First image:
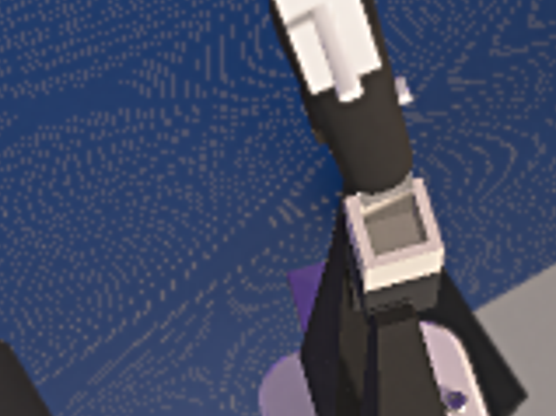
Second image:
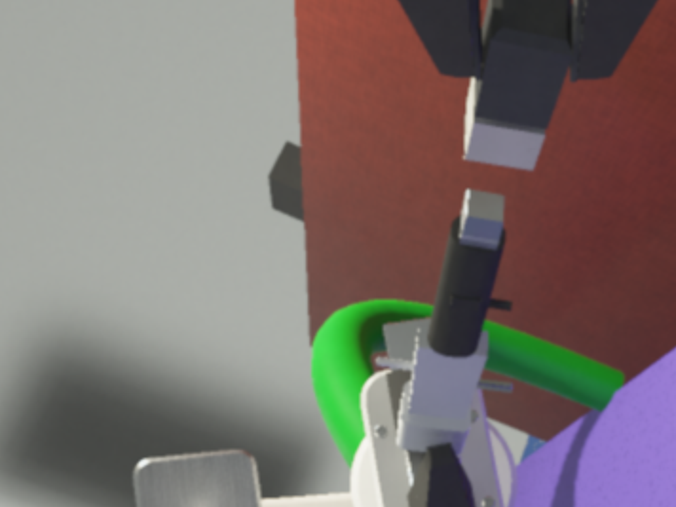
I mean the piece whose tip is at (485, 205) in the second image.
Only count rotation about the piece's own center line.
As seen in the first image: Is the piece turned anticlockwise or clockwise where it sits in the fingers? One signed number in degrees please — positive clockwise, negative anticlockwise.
-16
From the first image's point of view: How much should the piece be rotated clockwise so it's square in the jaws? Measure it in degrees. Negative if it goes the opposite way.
16
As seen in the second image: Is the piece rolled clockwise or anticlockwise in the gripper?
Clockwise
